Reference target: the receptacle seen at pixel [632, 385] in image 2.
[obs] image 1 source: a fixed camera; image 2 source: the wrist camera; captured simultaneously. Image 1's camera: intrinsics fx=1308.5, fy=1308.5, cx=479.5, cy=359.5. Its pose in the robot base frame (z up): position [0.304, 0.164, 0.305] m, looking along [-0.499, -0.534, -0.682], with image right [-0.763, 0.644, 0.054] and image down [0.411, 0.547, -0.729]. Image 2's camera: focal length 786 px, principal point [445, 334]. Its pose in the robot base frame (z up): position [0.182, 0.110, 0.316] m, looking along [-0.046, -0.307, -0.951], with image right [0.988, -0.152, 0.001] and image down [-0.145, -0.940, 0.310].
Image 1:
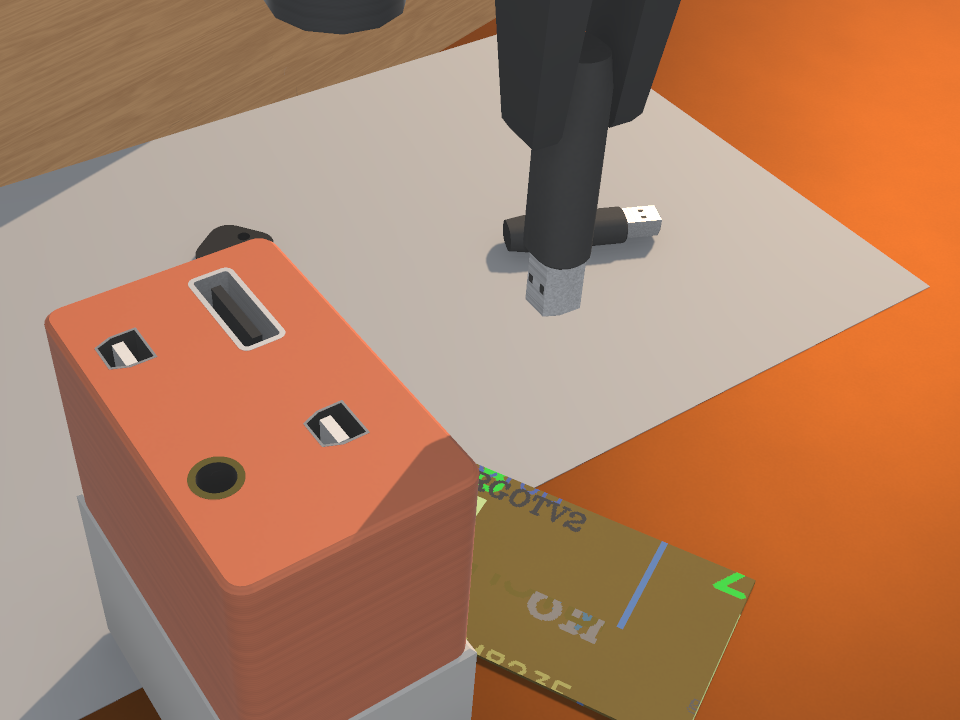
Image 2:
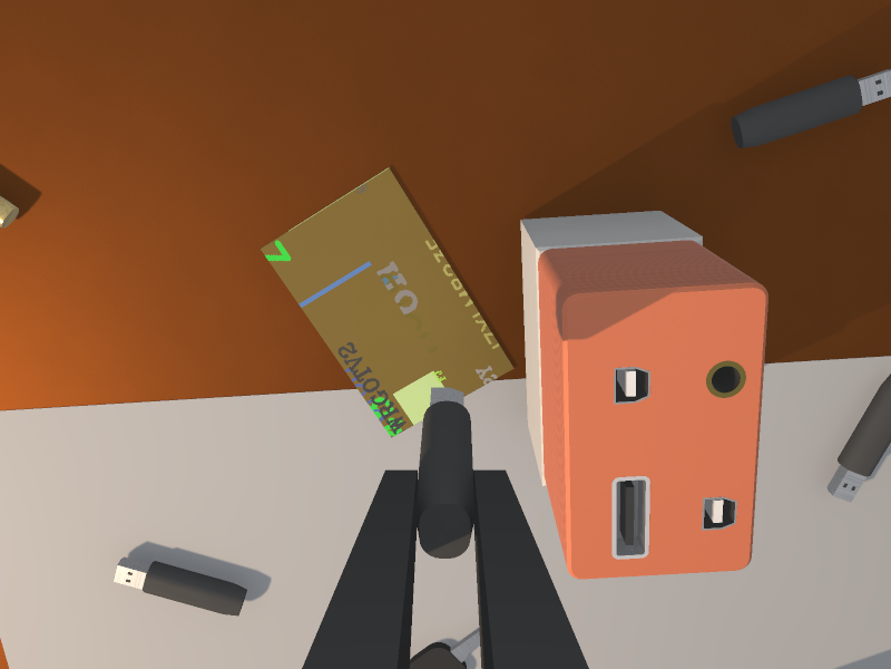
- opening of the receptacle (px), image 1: [334, 425]
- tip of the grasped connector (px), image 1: [550, 302]
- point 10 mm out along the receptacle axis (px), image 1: [333, 383]
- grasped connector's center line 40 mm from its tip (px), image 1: [572, 108]
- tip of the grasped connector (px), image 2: [447, 403]
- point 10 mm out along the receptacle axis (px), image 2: [642, 401]
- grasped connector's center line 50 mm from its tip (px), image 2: [444, 528]
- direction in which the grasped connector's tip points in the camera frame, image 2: [0.01, -0.33, 0.94]
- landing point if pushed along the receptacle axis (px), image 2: [447, 387]
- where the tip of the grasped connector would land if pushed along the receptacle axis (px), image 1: [545, 342]

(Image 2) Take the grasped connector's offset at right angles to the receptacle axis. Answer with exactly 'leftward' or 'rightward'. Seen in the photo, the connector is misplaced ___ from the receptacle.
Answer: leftward

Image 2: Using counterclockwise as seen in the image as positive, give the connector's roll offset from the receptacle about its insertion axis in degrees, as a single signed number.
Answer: -4

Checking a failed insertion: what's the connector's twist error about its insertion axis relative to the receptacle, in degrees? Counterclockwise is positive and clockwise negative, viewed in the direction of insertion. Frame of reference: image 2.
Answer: -4°

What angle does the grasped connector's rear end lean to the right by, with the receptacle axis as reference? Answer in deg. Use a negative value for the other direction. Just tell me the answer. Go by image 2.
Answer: -1

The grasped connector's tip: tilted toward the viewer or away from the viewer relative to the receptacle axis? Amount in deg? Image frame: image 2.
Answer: toward, 1 deg

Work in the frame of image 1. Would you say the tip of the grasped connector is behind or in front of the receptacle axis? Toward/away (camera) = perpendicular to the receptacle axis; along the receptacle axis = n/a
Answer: behind

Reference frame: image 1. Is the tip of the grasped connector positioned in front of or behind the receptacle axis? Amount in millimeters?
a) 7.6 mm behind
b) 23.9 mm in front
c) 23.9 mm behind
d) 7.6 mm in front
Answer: c
